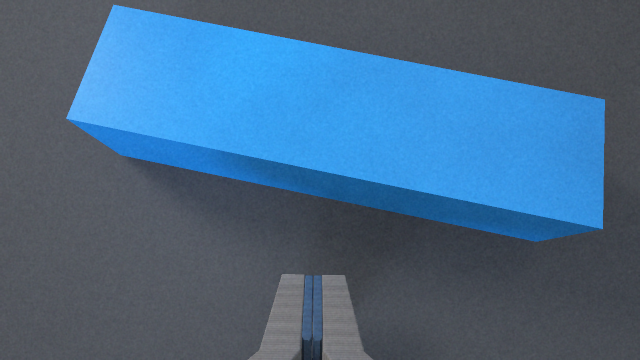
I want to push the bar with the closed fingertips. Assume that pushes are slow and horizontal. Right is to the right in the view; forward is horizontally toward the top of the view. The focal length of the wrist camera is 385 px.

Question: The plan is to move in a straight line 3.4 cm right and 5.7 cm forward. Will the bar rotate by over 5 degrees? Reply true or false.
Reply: true
